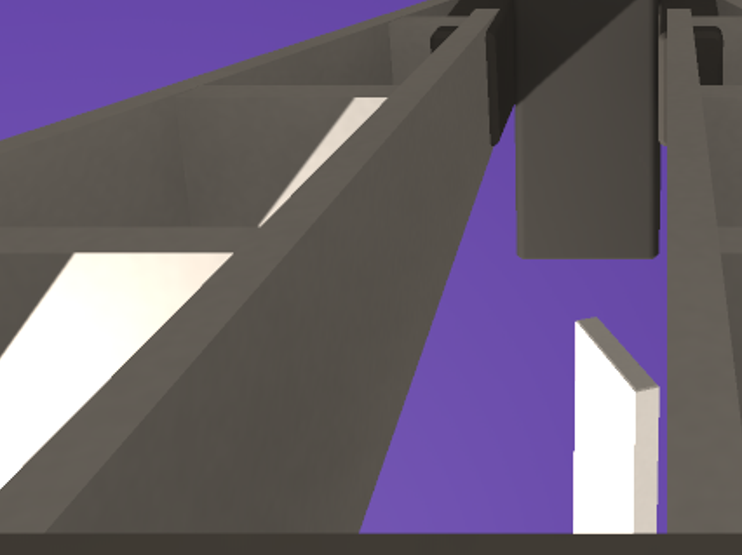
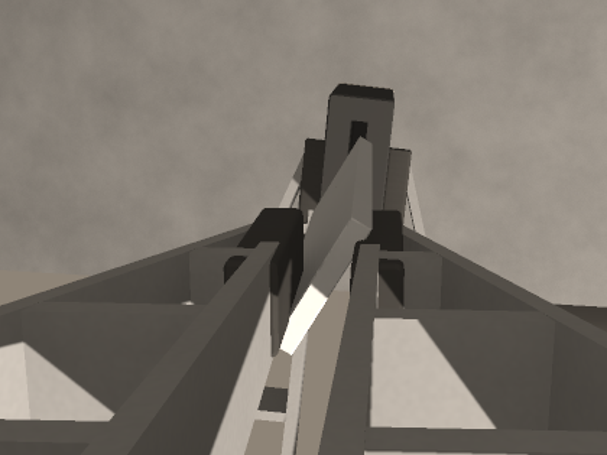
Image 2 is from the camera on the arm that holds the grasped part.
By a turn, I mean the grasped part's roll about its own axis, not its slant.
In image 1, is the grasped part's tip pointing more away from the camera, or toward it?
toward
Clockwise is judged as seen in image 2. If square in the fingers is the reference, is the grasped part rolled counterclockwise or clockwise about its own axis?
clockwise
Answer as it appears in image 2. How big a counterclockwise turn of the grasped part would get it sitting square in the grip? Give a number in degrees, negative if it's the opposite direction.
+31
